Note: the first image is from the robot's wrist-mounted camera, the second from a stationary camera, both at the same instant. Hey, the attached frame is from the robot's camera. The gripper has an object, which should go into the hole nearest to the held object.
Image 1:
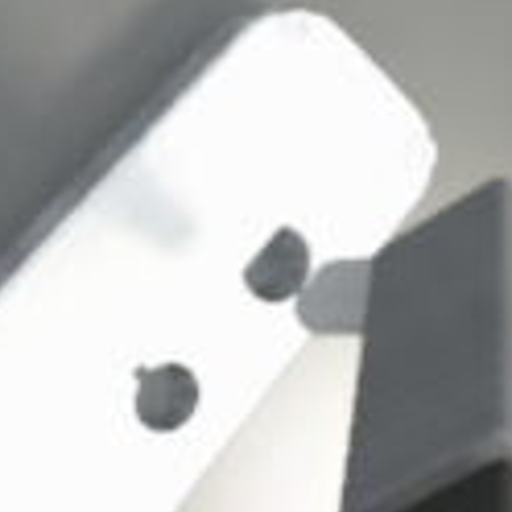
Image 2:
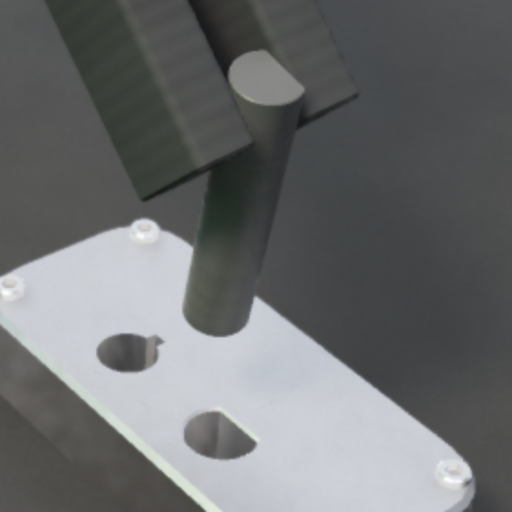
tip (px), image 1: (320, 296)
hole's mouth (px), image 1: (277, 263)
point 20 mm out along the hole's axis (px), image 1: (335, 274)
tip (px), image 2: (215, 311)
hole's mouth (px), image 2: (221, 432)
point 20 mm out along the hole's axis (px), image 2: (230, 328)
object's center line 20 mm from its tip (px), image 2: (236, 217)
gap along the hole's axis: 20.8 mm
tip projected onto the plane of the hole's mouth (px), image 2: (206, 419)
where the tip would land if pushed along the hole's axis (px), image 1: (260, 282)
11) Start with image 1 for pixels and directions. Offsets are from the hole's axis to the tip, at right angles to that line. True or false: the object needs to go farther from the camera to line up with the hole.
True
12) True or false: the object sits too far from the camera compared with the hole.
False
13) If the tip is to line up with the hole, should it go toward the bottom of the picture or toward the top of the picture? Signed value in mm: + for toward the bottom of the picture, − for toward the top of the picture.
-3.1
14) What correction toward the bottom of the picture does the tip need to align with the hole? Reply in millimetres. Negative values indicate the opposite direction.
-3.1
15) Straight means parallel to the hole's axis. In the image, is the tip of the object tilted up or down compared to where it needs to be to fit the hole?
down
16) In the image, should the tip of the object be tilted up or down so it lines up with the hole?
up
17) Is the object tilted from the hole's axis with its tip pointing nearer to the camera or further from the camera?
nearer
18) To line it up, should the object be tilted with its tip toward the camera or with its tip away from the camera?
Tilt it 10° with its tip away from the camera.
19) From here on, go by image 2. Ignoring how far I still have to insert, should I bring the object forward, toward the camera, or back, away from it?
I should bring it forward.
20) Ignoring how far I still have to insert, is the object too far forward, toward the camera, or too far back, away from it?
It's too far back.
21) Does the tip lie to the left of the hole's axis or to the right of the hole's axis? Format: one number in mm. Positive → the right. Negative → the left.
-2.4
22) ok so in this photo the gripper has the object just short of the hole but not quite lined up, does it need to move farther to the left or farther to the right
farther to the right
